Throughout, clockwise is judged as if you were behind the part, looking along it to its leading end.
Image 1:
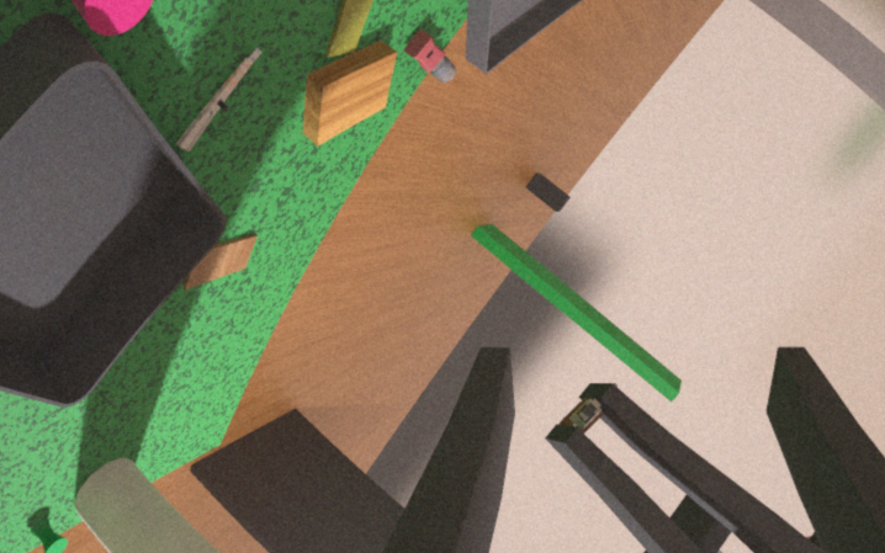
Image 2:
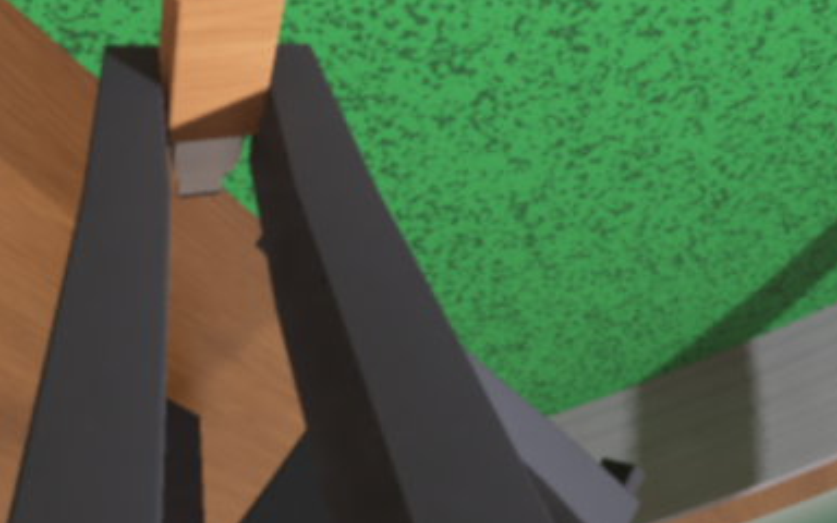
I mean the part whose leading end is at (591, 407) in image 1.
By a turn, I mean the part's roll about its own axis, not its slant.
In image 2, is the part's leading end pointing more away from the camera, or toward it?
Away
